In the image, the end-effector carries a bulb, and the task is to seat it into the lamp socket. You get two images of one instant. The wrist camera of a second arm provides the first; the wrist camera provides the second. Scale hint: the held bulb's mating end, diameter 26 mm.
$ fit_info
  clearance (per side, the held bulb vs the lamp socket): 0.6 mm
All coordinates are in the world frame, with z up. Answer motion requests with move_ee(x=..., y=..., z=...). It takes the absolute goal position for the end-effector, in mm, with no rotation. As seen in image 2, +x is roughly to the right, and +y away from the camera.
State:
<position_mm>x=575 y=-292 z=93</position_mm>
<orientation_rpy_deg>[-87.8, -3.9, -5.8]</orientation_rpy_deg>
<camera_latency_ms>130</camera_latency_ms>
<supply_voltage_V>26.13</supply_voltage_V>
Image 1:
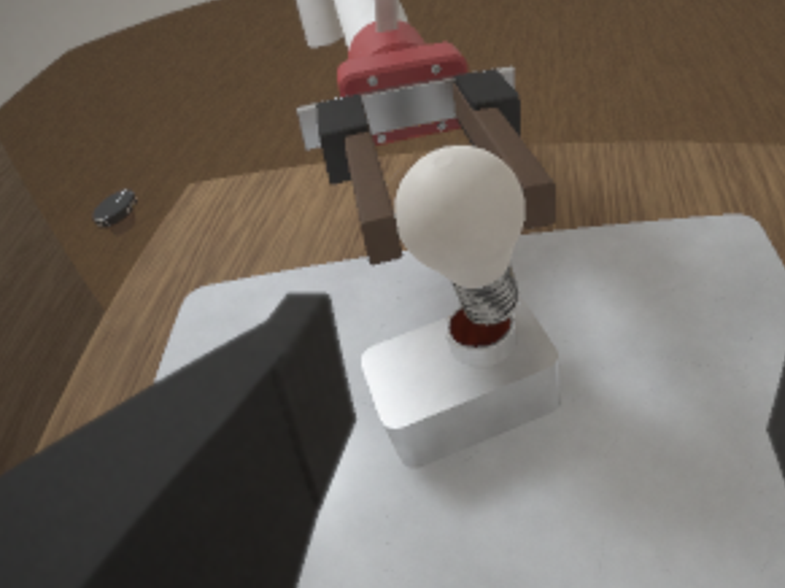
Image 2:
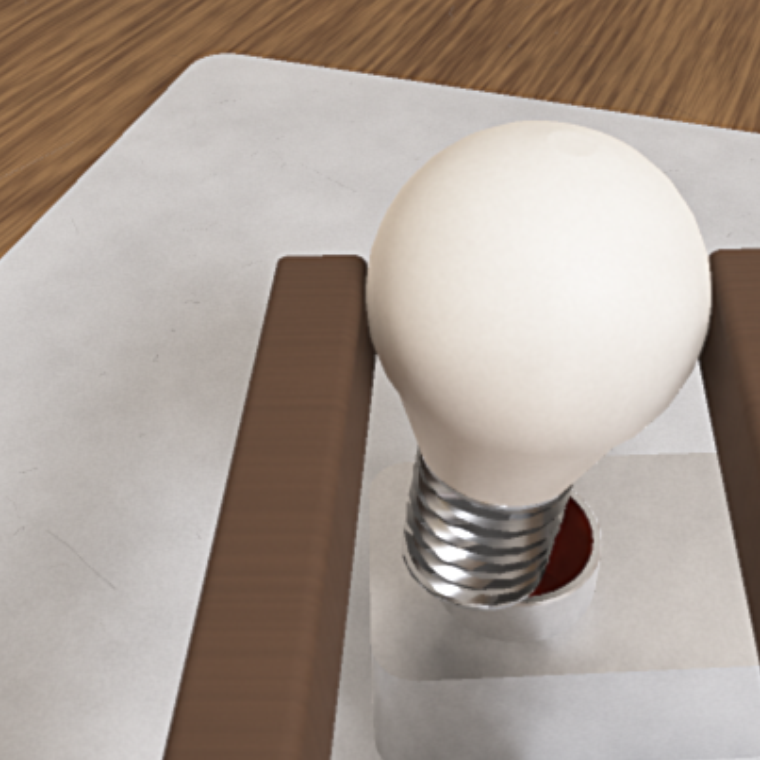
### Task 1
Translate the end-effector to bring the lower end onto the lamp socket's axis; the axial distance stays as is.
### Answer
move_ee(x=584, y=-286, z=93)
